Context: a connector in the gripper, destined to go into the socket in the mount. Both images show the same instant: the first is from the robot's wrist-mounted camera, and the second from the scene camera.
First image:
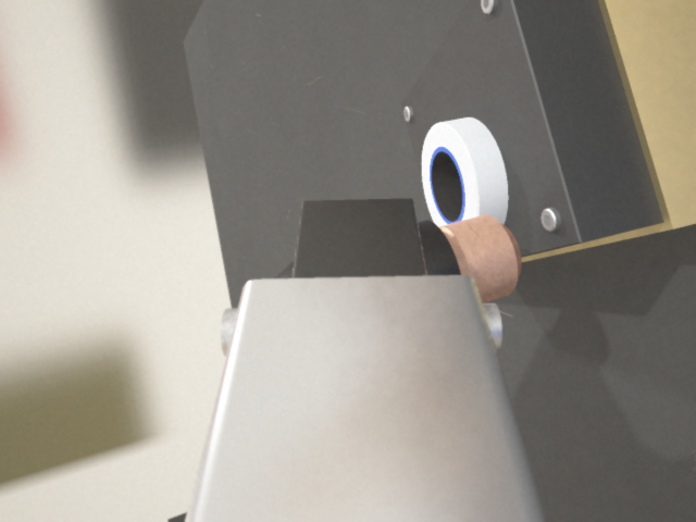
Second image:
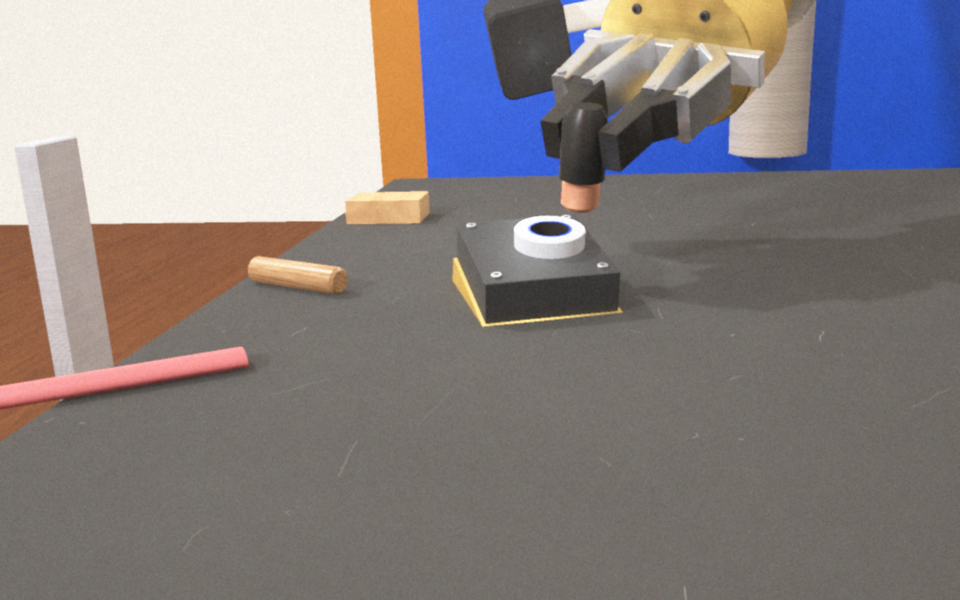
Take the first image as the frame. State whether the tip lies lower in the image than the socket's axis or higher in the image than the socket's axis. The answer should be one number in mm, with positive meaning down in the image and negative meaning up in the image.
16.1
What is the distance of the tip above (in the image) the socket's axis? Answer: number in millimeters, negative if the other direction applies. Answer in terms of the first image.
-16.1
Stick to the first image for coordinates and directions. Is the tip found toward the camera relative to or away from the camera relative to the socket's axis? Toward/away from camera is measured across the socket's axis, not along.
Toward
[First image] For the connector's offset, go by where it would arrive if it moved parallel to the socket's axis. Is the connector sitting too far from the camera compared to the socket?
No
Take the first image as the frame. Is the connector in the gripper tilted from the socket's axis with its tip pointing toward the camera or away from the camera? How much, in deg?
0°
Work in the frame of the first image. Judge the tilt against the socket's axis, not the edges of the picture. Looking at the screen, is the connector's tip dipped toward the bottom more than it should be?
No
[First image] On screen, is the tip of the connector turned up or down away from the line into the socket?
up
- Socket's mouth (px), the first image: (446, 187)
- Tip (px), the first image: (504, 252)
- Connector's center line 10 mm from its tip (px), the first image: (457, 265)
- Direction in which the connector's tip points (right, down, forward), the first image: [0.95, -0.26, 0.20]
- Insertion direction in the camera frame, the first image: [0.96, -0.22, 0.19]
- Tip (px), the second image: (579, 208)
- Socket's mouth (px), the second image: (549, 228)
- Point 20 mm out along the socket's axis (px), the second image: (551, 182)
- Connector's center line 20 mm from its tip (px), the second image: (582, 164)
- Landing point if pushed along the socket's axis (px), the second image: (579, 209)
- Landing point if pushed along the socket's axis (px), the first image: (505, 251)
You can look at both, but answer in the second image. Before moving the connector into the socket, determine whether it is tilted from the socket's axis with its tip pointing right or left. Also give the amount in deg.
2° left
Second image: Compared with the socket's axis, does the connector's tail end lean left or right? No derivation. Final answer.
Right
